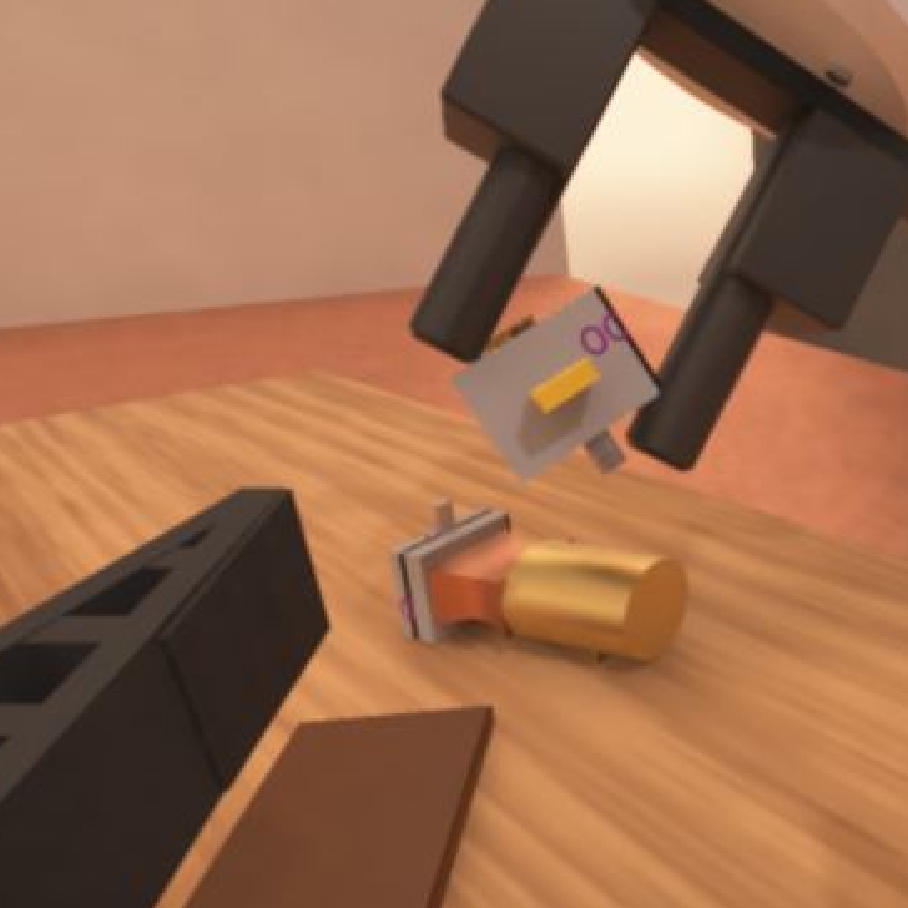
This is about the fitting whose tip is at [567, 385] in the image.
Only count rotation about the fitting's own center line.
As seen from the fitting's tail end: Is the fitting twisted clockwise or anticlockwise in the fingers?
anticlockwise
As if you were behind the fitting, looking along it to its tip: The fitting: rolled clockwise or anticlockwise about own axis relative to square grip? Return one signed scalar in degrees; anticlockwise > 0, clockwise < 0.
+30
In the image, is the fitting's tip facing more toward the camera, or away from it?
toward
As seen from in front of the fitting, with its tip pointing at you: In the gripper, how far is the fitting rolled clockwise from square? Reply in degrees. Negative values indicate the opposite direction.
+30
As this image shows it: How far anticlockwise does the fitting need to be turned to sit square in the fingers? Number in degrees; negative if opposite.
+30
